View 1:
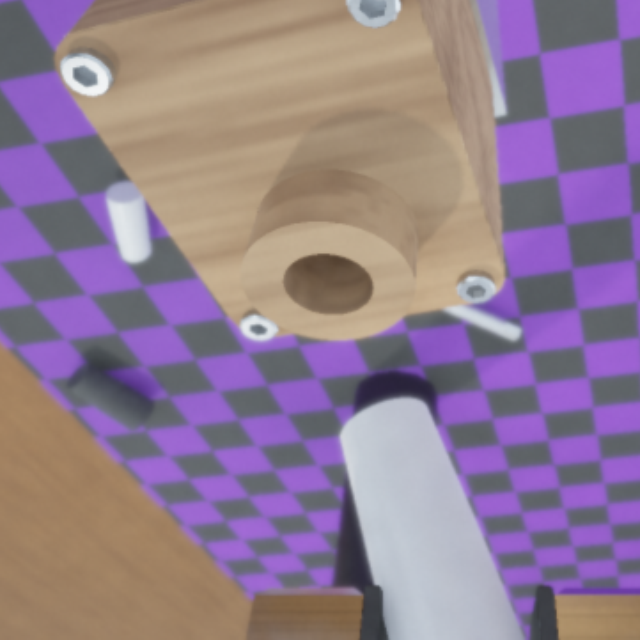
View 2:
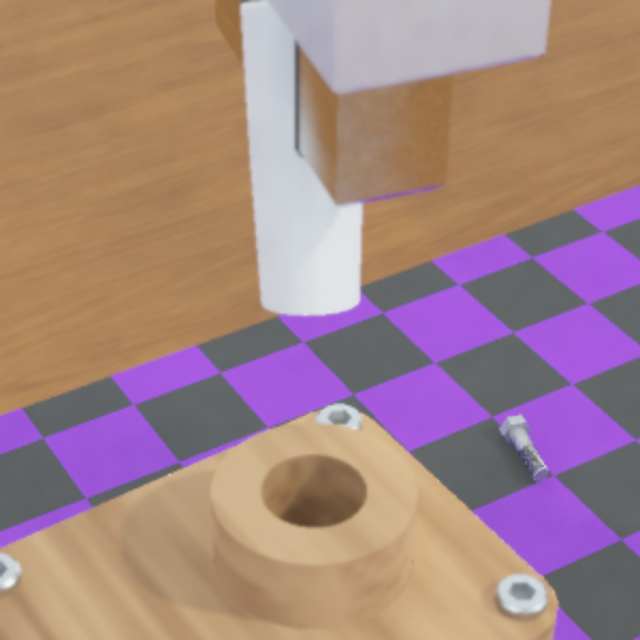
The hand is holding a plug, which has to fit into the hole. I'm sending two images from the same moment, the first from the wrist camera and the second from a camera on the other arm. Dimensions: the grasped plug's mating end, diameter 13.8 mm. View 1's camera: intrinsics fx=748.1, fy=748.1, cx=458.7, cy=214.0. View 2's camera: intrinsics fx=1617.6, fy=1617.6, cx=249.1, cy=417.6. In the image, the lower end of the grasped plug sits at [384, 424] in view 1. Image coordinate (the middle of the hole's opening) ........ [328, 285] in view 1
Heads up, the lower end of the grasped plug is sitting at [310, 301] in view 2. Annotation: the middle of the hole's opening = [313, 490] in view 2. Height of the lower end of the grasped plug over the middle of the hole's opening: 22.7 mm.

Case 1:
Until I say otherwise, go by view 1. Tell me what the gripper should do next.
Tilt the plug's rear end 21° left, pivoting on its tip. Move the plug 0.011 m left and 0.001 m closer to the camera. Then slide it straight in.
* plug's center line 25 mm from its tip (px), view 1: [447, 614]
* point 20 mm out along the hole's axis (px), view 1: [309, 394]
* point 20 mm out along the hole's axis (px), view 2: [314, 371]
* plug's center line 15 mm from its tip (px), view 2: [307, 184]
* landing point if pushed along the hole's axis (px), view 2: [309, 436]
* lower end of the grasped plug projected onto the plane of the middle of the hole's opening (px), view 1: [395, 298]
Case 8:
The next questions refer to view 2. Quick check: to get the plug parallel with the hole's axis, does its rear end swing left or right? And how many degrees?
right, 2°
